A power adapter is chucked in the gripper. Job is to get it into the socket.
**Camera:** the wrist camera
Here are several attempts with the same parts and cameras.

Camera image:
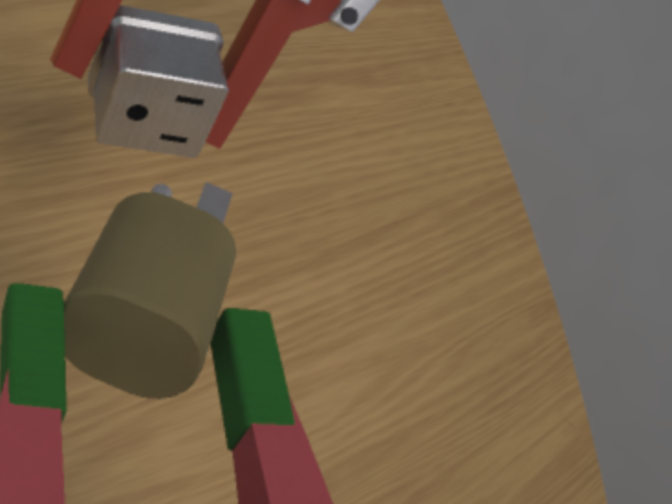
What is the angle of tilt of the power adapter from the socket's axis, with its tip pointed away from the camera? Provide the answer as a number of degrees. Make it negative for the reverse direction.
18
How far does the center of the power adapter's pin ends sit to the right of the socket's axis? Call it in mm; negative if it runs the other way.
3.3

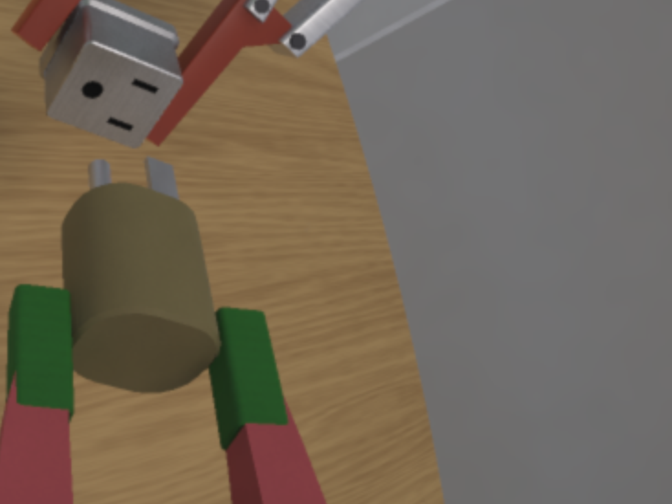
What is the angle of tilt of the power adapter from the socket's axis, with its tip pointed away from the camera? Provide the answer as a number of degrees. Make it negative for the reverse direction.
0
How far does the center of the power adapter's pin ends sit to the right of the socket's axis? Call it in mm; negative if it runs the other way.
-0.2

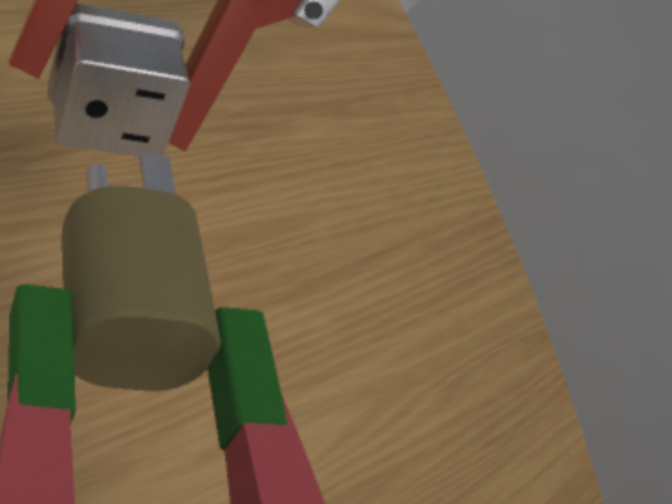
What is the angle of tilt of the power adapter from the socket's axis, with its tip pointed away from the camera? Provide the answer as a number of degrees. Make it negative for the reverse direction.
0
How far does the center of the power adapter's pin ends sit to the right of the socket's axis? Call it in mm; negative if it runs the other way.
-1.4

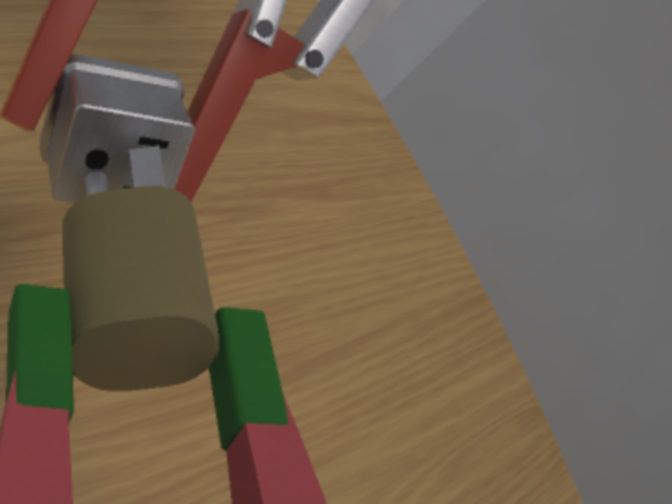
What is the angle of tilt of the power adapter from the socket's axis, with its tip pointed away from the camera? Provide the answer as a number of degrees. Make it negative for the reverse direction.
-8
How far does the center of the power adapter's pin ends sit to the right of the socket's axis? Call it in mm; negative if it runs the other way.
-0.6

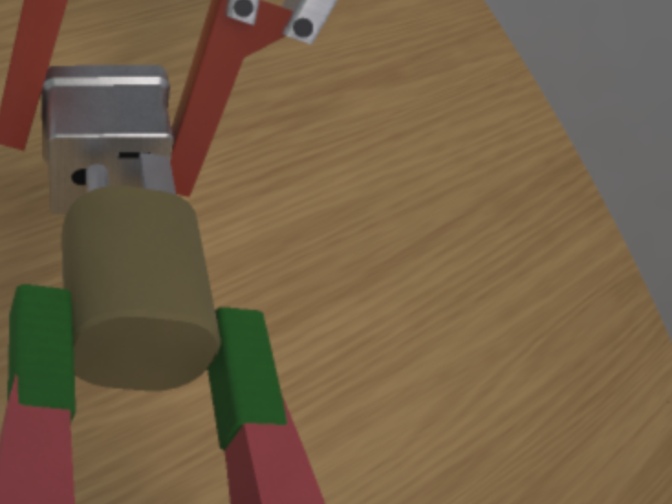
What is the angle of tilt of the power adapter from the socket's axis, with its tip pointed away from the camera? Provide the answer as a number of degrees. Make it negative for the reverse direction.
3
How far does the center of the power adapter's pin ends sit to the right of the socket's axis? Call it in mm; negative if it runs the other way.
3.0

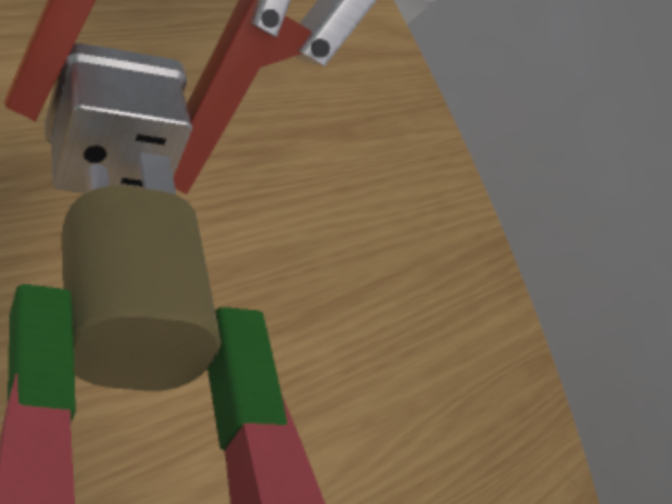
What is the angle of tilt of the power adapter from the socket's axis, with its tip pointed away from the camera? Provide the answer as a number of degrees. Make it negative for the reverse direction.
0
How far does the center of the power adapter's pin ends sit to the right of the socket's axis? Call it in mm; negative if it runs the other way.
0.0

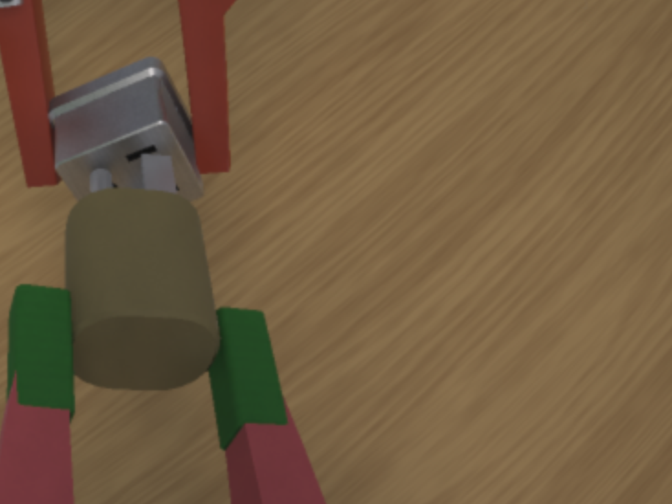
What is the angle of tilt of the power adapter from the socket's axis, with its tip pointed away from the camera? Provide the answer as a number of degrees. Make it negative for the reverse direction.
1
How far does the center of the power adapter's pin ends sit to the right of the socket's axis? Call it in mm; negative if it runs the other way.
-0.8

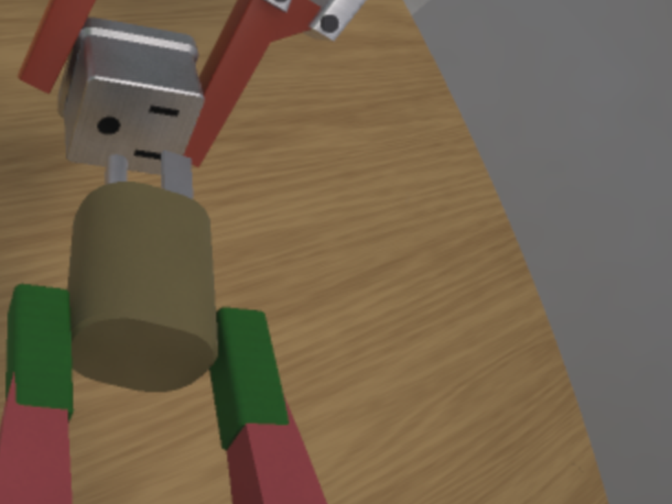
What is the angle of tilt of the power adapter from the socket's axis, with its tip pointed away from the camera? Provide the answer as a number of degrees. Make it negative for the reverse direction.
-2
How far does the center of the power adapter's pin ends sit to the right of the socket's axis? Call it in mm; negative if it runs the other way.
0.4
